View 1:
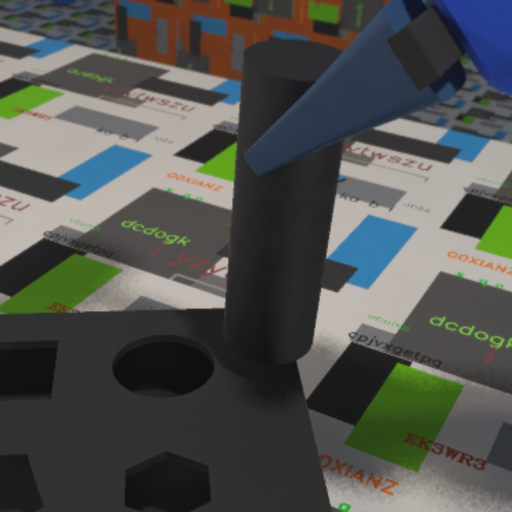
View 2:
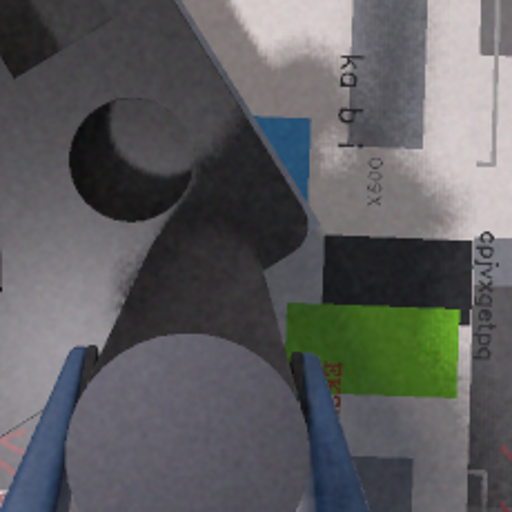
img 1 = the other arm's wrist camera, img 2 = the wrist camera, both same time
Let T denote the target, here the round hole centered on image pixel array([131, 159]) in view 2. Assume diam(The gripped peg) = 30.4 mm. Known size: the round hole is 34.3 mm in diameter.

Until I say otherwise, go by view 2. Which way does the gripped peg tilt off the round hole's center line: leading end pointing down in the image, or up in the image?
Up
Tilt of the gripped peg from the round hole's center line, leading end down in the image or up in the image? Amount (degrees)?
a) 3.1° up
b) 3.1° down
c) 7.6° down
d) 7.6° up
a
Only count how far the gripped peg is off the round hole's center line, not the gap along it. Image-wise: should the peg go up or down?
Up
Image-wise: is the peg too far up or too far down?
Too far down
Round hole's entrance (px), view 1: [163, 364]
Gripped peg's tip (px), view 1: [268, 335]
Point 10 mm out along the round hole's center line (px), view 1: [163, 340]
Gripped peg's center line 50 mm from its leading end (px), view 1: [283, 204]
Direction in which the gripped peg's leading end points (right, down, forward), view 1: [-0.08, 0.79, 0.61]
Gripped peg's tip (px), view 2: [203, 272]
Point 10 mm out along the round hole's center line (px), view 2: [127, 160]
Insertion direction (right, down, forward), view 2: [-0.02, 0.04, 1.00]
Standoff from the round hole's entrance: 9.8 mm
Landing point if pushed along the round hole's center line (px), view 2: [203, 265]
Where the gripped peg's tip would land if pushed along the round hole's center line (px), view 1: [266, 358]
